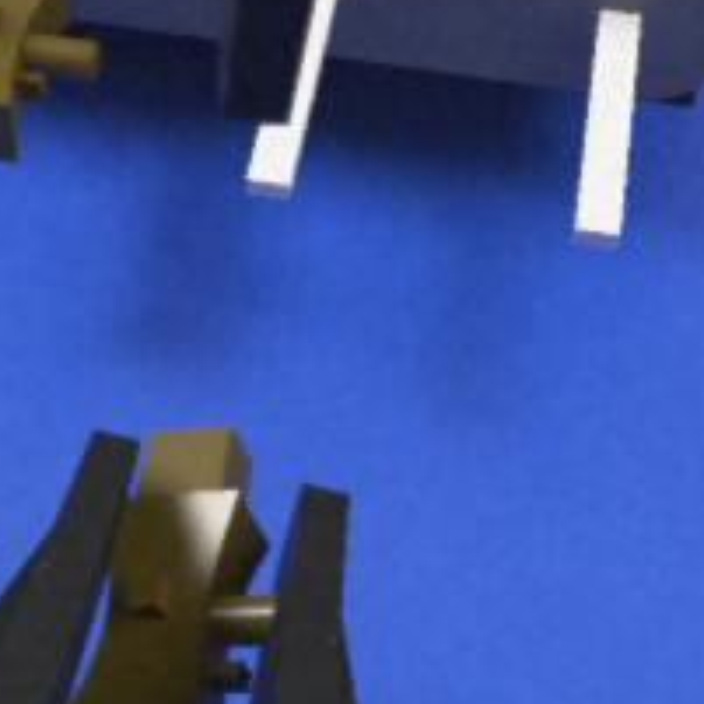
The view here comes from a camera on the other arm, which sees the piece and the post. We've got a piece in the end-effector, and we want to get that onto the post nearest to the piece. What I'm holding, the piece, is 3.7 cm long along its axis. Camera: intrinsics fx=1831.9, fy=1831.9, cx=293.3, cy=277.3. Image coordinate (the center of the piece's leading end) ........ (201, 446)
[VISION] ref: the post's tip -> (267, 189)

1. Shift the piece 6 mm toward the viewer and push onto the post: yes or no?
No. That move goes the wrong way. Tilt the piece's tail end 3° to the left, pivoting on its leading end. Turn it 18° clockwise, as seen from its tail end. Shift the piece 6 mm away from the viewer. Then push it straight on.

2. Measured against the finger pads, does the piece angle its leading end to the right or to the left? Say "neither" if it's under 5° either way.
neither

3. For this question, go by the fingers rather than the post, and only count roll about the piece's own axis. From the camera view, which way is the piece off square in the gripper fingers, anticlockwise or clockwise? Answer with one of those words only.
anticlockwise

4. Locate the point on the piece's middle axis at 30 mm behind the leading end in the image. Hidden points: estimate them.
(155, 697)

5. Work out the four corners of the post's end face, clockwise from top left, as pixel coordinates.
(246, 178), (288, 184), (288, 199), (247, 193)

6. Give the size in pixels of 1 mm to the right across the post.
7.9

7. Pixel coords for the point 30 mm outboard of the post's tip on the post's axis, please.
(219, 380)

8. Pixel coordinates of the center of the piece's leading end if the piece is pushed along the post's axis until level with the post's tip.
(273, 160)

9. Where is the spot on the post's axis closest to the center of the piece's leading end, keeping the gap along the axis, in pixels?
(196, 472)
